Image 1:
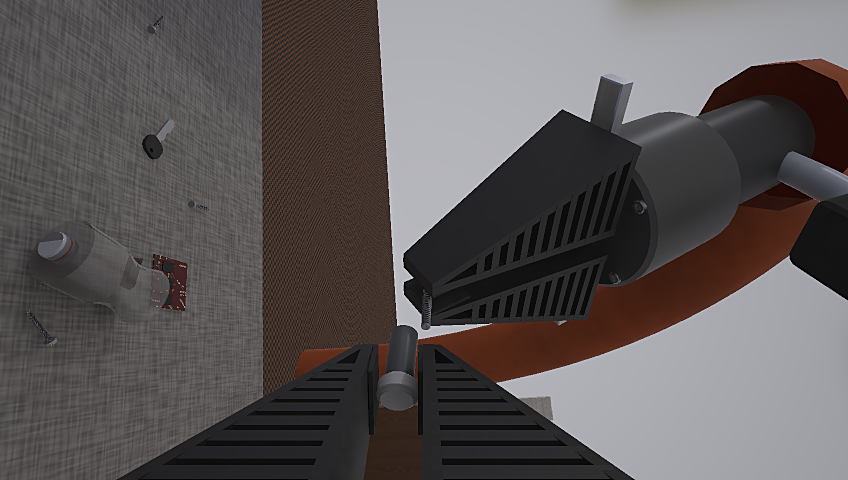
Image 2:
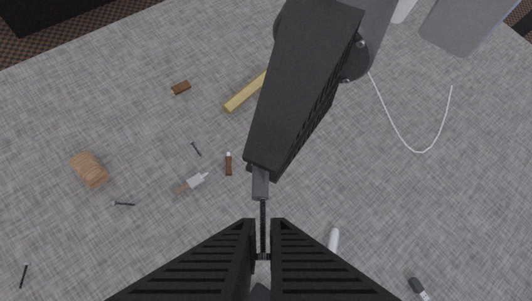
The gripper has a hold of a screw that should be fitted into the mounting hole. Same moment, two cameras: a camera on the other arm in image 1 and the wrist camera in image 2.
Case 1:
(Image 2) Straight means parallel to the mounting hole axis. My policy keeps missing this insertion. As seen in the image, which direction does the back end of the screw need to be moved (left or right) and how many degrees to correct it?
Left, 2 degrees
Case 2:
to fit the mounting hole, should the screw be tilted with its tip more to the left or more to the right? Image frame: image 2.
right
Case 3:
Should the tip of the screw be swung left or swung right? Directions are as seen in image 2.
It should be swung right.
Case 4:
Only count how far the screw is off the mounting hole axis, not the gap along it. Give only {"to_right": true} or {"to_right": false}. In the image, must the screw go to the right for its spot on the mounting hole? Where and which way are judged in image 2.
{"to_right": false}
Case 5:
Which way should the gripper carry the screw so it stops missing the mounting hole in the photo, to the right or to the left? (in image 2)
It should carry it to the left.
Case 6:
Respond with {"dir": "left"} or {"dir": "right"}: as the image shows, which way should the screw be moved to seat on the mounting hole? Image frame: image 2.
{"dir": "left"}
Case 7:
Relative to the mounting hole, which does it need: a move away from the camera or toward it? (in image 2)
away
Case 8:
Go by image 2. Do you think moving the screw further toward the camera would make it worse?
Yes
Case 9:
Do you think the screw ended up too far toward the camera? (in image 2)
Yes
